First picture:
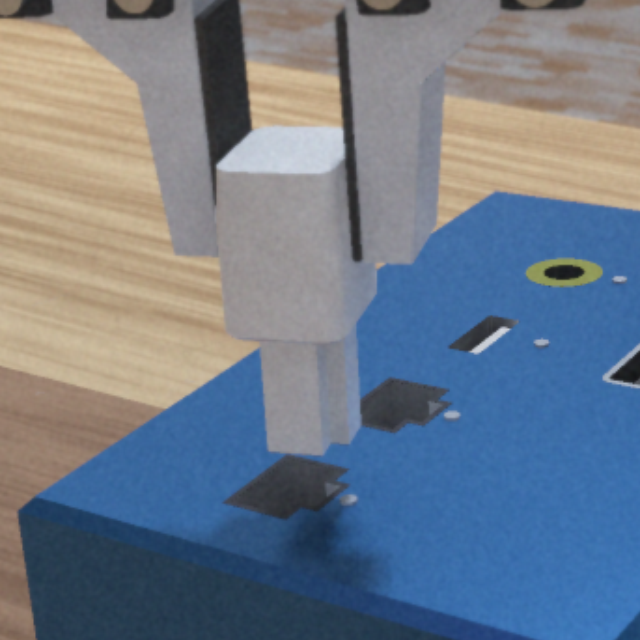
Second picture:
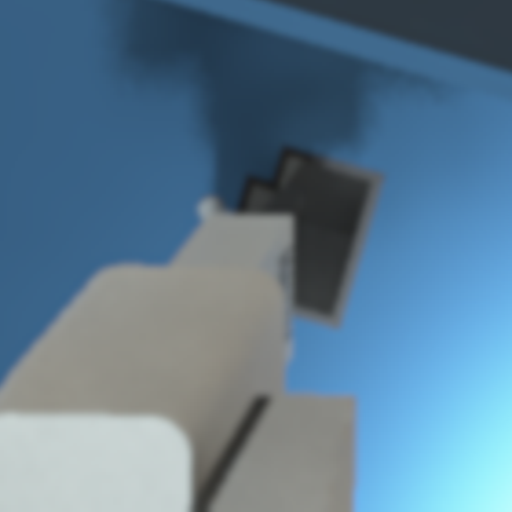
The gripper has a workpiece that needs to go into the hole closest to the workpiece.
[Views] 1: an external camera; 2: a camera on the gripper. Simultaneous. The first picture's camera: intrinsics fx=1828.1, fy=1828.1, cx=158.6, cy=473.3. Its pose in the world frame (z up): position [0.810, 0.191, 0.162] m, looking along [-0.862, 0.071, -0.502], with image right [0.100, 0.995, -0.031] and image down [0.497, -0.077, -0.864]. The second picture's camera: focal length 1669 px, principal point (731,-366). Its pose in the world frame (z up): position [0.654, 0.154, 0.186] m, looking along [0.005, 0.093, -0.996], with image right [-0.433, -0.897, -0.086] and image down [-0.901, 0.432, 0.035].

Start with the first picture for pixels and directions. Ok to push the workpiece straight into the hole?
No. Turn the workpiece 15.7° clockwise, as seen from its tail end. Move the workpiece 3.2 mm left. Then push it straight in.
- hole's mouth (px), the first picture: (286,486)
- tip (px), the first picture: (310,433)
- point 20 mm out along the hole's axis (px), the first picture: (275,331)
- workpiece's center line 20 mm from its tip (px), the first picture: (299,273)
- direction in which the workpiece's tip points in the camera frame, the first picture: [0.09, 0.88, 0.46]
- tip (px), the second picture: (251,284)
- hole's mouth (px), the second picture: (311,237)
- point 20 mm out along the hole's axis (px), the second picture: (239,353)
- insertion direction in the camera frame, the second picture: [0.01, -0.06, 1.00]
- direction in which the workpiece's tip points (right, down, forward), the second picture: [0.01, -0.06, 1.00]
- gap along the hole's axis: 6.8 mm
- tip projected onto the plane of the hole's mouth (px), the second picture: (275,248)
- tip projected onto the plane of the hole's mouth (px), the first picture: (313,484)
